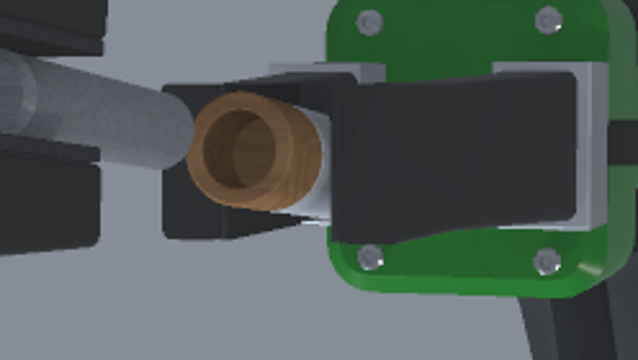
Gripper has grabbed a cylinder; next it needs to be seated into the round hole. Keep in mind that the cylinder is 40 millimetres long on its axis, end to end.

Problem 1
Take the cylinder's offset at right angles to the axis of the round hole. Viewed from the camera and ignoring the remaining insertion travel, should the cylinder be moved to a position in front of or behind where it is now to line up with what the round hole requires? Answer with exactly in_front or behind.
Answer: in_front

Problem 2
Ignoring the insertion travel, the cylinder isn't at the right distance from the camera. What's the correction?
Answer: Bring it closer to the camera.

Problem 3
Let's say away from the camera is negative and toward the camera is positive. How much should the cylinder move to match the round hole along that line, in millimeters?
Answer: +1.6 mm
